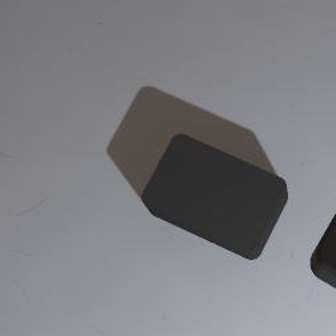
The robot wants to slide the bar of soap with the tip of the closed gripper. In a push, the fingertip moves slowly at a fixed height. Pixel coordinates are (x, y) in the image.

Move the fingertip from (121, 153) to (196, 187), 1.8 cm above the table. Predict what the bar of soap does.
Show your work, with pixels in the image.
In the image, it goes mostly right.
The center of mass is at (216, 197).
The push's line passes through the center of mass.
Pushing right, through the center of mass, slides it with almost no turn.
Answer: It slides along with almost no turn.
